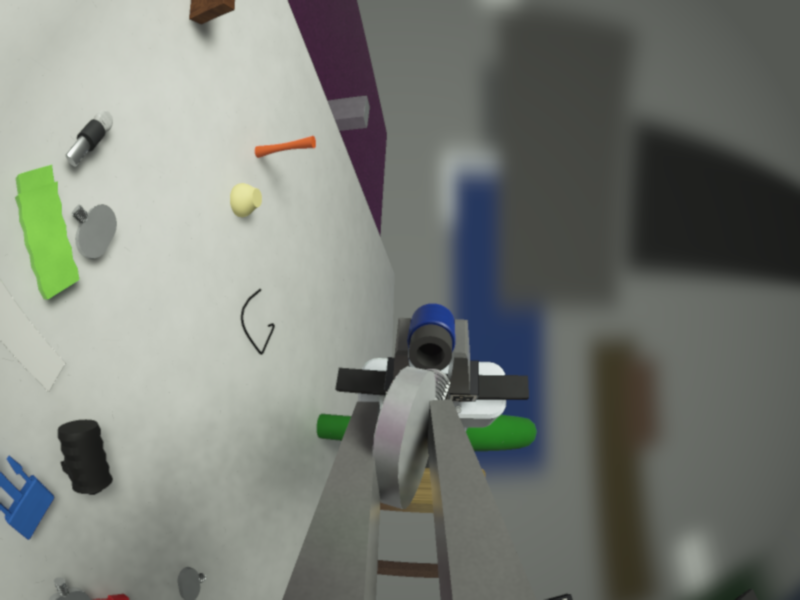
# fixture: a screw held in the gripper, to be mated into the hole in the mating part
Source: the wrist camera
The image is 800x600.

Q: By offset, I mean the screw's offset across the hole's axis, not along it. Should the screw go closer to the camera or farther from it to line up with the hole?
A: Farther
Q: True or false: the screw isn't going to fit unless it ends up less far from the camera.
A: False
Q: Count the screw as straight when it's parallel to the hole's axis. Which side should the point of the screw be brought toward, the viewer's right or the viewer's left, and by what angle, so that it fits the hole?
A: The viewer's left, 13°
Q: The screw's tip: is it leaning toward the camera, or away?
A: toward
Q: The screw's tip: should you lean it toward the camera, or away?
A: away
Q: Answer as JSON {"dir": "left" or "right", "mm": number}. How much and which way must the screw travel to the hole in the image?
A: {"dir": "left", "mm": 2.2}
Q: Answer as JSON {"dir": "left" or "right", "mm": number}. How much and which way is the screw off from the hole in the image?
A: {"dir": "right", "mm": 2.2}
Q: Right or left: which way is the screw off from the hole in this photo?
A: It's off to the right.
